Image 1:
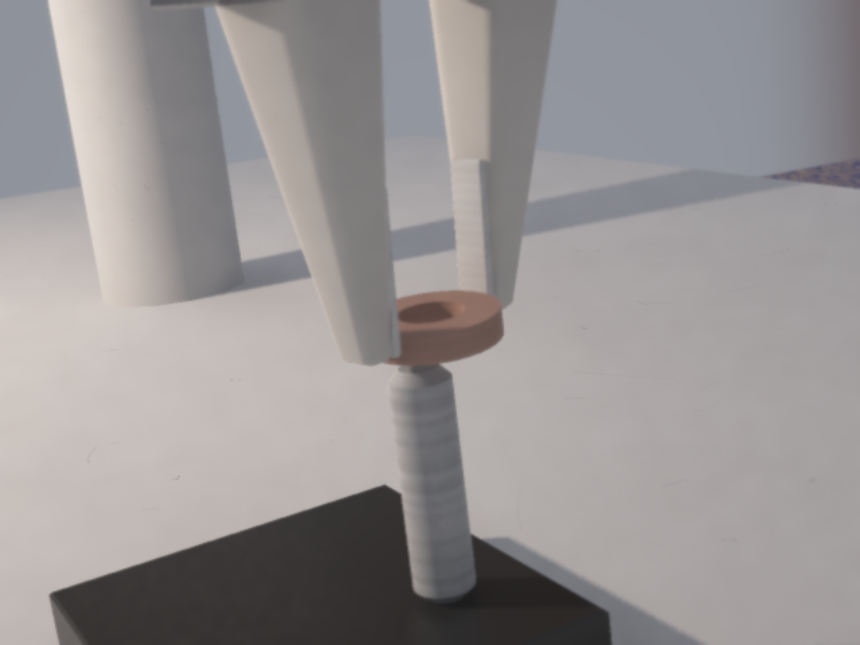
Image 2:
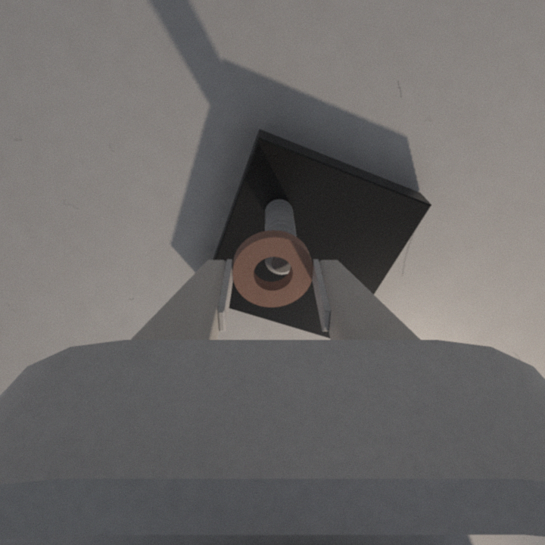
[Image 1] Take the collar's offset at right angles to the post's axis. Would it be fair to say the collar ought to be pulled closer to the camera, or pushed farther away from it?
pulled

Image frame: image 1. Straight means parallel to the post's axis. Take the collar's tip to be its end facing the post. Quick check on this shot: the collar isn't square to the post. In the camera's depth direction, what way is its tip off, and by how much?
Away from the camera, 4°

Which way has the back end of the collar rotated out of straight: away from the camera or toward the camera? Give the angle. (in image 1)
Toward the camera, 4°

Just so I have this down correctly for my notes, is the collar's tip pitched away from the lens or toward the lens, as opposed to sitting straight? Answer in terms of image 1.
Away

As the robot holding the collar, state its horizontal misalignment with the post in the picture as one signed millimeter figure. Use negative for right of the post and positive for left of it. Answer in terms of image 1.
-3 mm

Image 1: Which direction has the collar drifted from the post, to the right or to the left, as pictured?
It has drifted to the right.

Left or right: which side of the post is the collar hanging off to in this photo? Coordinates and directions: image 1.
right
